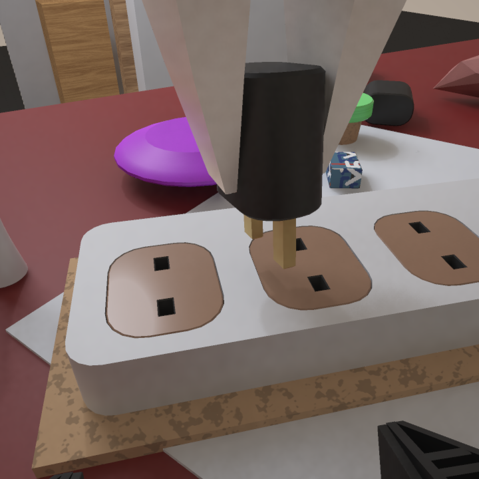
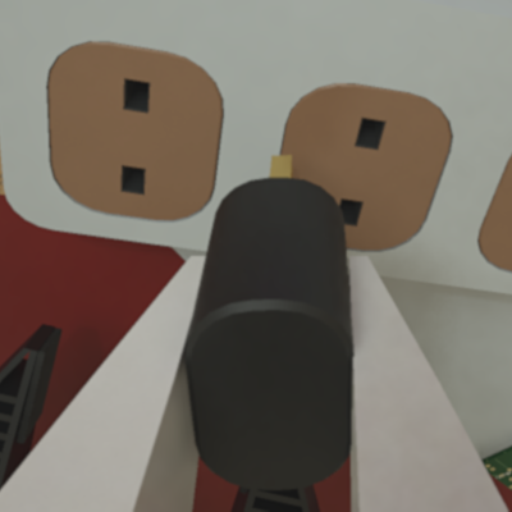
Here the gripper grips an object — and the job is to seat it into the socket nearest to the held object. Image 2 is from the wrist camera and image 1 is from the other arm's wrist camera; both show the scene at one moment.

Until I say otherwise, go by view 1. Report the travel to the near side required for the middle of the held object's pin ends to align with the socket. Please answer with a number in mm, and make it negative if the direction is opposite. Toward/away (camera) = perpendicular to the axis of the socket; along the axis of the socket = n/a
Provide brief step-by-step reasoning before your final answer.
View 1: tip at (268, 248), socket at (307, 262)
View 2: tip at (284, 214), socket at (359, 174)
Let g be the gap along the axis, d the offset away from view 1's camera, and s the offset to the right in view 1
s ≈ -13.0 mm
In view 1 it looks 3.2 mm out along the axis: 0.8 g + 0.61 d + 0.03 s = 3.2
In view 2 it looks 7.7 mm out along the axis: 0.6 g - 0.67 d + 0.43 s = 7.7
Solving: g = 11.7 mm, d = -9.4 mm
=> -9.4
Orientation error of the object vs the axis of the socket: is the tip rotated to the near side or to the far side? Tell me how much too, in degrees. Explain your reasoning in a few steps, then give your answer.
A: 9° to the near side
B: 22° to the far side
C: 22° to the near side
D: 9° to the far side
If it were straight, the object would be seen about 54° from end-on
It's seen about 63° from end-on
Its tail end leans 63 - 54 = 9° to the far side, so its tip points to the near side
=> A
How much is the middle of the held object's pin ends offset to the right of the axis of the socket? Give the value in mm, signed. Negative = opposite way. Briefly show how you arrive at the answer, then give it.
Tip at (268, 248), socket at (307, 262)
Gap along the axis ≈ 11.6 mm
Pushed straight in, it lands at (267, 277)
Its miss has a component of 38.9 px left
Scale that way ≈ 3.0 px/mm
Offset = 38.9 / 3.0 = 13.0 mm
=> -13.0
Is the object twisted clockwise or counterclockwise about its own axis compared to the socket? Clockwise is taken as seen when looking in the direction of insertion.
Counterclockwise
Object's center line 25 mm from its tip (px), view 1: (265, 171)
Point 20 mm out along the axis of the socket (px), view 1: (311, 212)
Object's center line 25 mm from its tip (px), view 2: (279, 287)
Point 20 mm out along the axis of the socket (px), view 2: (361, 235)
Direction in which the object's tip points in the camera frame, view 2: [-0.03, -0.46, 0.89]
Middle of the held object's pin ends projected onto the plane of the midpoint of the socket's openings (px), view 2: (287, 180)
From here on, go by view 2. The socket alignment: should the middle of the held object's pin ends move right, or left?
Right
